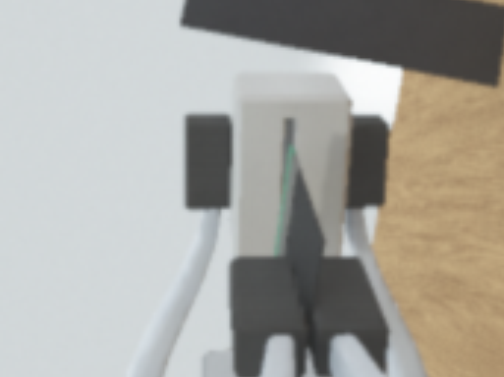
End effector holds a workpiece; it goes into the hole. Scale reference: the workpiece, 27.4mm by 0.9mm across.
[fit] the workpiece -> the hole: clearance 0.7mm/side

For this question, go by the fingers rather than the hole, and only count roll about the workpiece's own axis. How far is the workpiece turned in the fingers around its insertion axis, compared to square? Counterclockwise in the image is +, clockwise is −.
-5.1°
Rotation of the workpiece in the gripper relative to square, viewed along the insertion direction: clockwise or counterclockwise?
Clockwise
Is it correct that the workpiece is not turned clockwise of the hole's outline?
No
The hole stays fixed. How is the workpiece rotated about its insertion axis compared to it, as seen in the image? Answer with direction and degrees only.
clockwise 5.1 degrees
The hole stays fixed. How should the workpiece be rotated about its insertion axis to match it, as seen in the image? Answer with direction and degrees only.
counterclockwise 5.1 degrees
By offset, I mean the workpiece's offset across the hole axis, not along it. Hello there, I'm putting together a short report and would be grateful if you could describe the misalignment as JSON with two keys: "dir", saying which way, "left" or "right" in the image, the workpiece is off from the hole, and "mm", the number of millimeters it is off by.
{"dir": "left", "mm": 3}
